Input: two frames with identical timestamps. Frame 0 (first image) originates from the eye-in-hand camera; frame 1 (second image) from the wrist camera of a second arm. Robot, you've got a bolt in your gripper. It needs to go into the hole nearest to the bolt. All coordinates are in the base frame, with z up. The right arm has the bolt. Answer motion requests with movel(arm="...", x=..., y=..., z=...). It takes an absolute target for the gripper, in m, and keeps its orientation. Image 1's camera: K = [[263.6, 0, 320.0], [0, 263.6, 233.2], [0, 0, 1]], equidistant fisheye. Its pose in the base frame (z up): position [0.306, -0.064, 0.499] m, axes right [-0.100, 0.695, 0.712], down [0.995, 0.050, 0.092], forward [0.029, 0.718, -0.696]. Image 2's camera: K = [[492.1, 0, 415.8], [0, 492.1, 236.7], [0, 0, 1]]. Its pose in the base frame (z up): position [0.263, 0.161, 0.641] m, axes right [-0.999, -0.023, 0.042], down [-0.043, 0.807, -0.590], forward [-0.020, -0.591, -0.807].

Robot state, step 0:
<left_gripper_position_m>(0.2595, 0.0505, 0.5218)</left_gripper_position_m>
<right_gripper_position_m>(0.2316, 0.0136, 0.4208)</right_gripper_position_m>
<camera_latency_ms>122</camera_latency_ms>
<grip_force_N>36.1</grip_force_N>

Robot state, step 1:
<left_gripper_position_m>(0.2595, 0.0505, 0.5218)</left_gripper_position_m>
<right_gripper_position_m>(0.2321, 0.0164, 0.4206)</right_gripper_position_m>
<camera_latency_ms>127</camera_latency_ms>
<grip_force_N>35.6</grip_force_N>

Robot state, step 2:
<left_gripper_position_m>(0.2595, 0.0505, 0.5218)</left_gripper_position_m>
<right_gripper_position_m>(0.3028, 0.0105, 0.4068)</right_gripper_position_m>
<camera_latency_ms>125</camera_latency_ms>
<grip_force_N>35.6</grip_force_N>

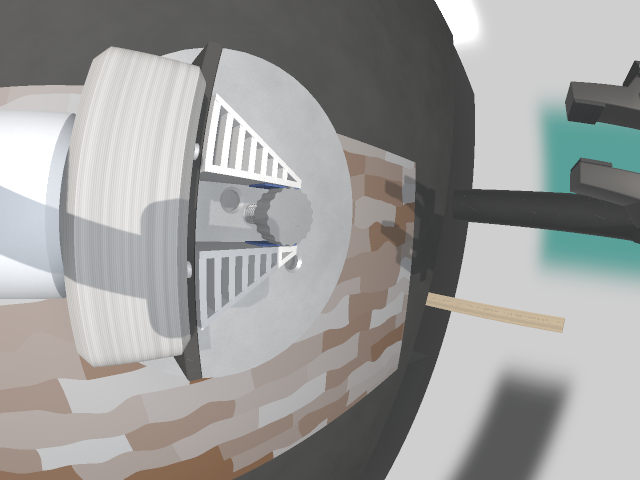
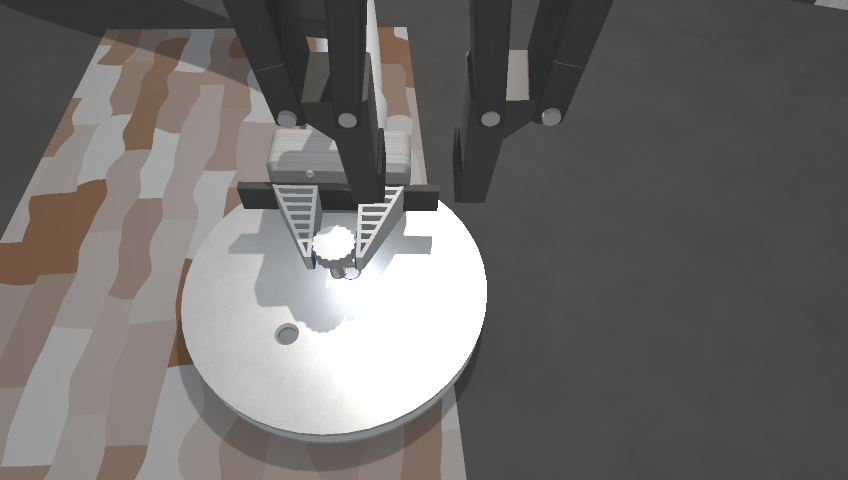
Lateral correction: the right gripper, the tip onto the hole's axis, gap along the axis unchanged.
movel(arm="right", x=0.2967, y=0.0032, z=0.4068)
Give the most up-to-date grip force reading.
35.6 N
